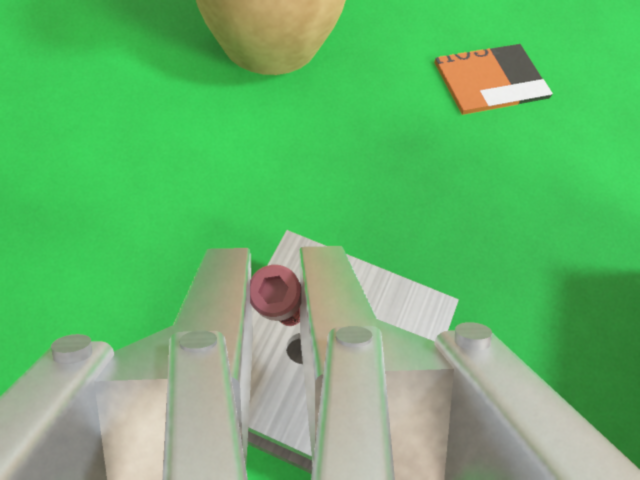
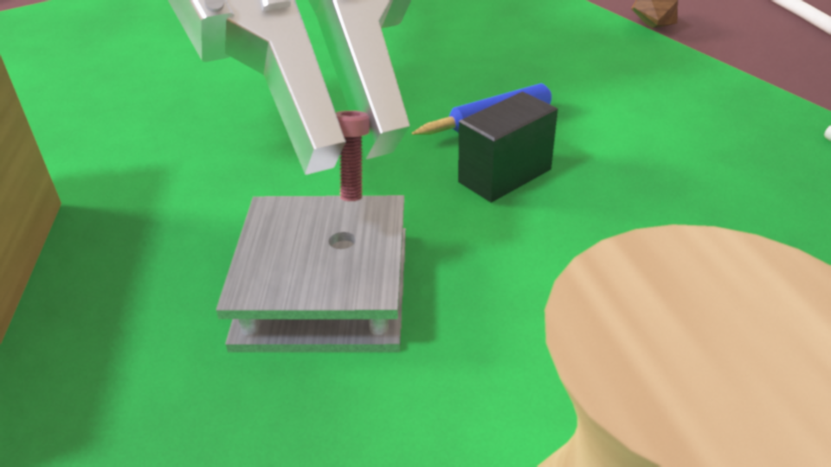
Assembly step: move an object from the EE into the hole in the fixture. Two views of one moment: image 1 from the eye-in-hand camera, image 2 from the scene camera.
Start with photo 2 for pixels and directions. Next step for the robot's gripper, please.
Swing the object's top 5° left and 17° closer to the camera, pivoting on its tip. Move the object 3.6 mm left and 1.0 mm farther from the camera. Then push it straight in.
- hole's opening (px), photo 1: (302, 348)
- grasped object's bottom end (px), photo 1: (290, 312)
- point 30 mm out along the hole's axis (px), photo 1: (310, 286)
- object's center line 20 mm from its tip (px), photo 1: (275, 292)
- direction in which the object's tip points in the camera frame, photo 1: [0.09, 0.28, 0.95]
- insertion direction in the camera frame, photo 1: [-0.07, 0.52, 0.85]
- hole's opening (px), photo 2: (342, 240)
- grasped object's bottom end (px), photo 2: (351, 198)
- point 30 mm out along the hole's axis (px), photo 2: (331, 147)
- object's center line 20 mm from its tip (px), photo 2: (350, 122)
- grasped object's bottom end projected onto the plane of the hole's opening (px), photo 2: (355, 241)
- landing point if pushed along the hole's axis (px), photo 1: (288, 340)
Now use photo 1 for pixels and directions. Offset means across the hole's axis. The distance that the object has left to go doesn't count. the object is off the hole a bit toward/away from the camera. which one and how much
away, 1.6 mm
